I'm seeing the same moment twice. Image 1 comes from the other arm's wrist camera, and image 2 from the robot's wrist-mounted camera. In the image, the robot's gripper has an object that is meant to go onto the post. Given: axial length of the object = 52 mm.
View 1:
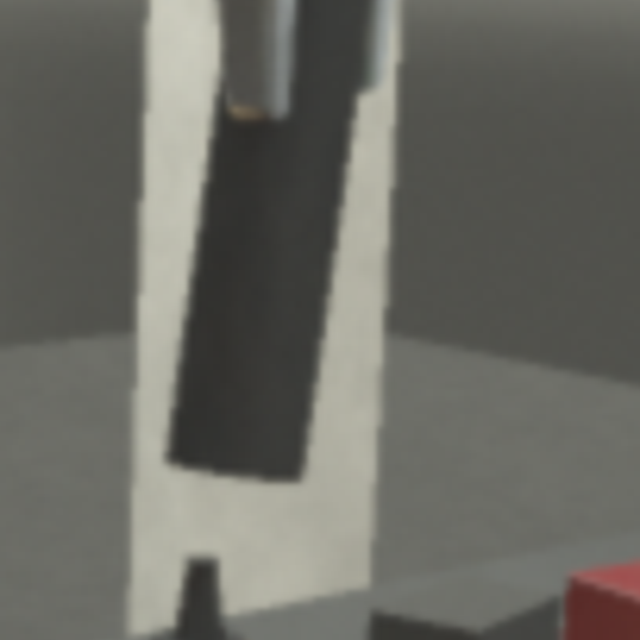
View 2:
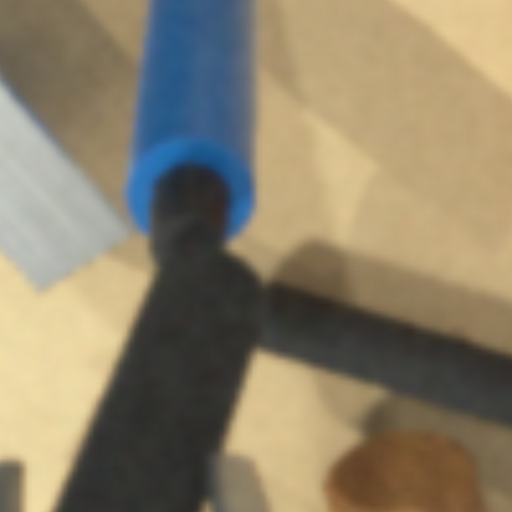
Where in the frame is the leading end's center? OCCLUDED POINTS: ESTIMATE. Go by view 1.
[233, 472]
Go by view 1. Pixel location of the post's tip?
[202, 557]
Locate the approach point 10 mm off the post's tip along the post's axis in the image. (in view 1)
[206, 451]
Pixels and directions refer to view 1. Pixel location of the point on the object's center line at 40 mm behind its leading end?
[296, 32]
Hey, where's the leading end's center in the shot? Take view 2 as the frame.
[209, 296]
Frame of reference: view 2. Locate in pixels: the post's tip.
[185, 285]
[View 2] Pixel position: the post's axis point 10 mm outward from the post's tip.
[182, 335]
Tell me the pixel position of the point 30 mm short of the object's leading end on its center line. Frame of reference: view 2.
[147, 461]
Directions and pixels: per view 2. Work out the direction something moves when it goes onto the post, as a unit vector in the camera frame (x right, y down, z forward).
[0.07, -0.54, 0.84]
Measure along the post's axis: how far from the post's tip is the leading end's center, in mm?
9 mm
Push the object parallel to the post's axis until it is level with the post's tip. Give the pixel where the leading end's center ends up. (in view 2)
[211, 252]
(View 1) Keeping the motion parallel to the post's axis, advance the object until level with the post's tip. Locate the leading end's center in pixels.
[229, 570]
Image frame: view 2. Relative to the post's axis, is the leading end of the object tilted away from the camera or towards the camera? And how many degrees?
away, 1 degree
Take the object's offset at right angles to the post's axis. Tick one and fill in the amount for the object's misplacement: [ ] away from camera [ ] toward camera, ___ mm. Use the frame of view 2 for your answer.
Toward camera, 4 mm
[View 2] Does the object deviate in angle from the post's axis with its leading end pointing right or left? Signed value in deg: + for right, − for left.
10
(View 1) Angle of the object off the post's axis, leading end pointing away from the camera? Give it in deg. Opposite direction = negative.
-8
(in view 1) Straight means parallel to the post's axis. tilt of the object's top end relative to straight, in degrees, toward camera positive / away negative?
-8°
